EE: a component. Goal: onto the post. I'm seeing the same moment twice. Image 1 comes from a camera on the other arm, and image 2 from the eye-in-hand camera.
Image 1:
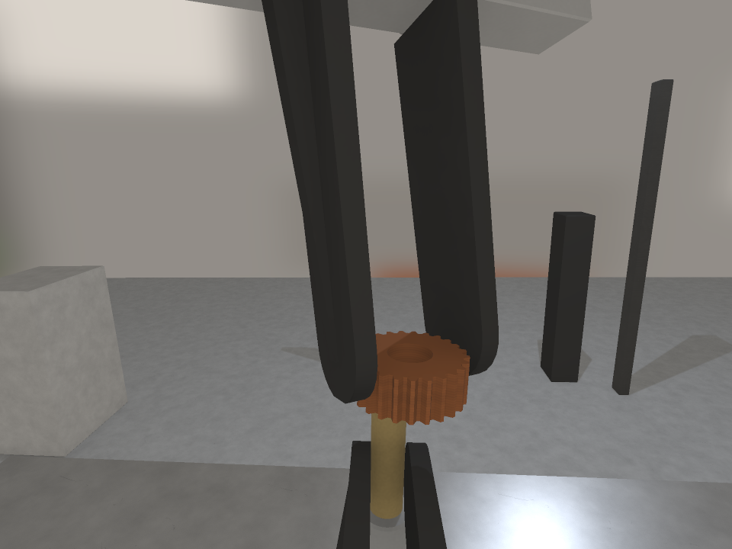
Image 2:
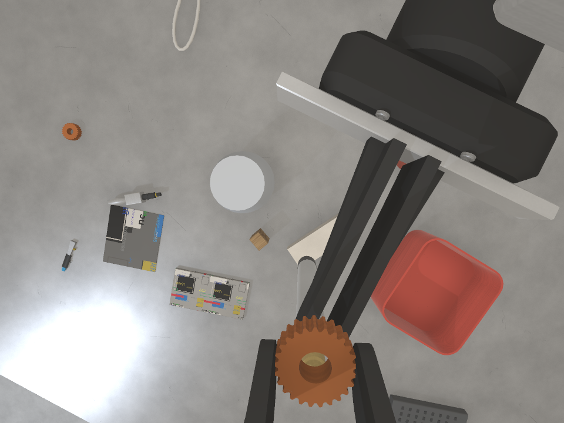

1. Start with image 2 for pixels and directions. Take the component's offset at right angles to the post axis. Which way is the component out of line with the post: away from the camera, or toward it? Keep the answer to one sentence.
It is out of line toward the camera.
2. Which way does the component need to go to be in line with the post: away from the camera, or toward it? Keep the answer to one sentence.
It needs to go away from the camera.
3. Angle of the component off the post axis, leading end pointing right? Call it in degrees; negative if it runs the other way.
0
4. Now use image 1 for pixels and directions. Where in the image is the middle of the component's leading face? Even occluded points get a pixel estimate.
(408, 391)
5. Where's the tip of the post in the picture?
(389, 389)
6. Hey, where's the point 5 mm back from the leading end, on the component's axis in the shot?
(409, 371)
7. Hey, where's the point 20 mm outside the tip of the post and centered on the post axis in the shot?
(392, 310)
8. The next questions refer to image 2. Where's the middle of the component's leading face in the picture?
(314, 352)
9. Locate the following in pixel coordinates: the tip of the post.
(313, 369)
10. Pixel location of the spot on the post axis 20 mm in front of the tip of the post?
(316, 409)
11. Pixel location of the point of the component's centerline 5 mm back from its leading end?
(314, 360)
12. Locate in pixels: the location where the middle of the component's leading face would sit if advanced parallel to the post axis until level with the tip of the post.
(313, 346)
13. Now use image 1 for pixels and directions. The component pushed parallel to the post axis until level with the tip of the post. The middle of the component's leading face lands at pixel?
(407, 406)
